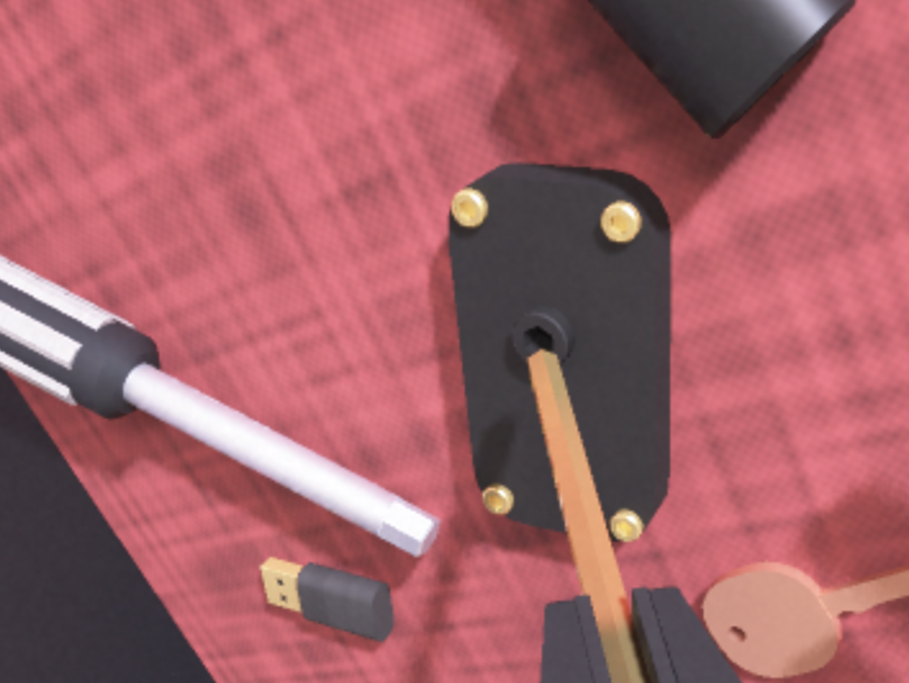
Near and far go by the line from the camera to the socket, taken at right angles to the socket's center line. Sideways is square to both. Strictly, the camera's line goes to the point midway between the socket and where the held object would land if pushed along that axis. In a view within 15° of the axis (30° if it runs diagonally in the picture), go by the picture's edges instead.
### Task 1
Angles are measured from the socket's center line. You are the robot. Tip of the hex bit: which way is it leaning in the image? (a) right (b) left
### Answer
b
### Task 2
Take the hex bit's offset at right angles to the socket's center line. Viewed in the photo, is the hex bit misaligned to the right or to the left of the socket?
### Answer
Right
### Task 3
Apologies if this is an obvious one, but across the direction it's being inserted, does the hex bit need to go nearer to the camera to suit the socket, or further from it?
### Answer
further
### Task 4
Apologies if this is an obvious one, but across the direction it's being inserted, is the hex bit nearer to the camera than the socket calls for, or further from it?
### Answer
nearer
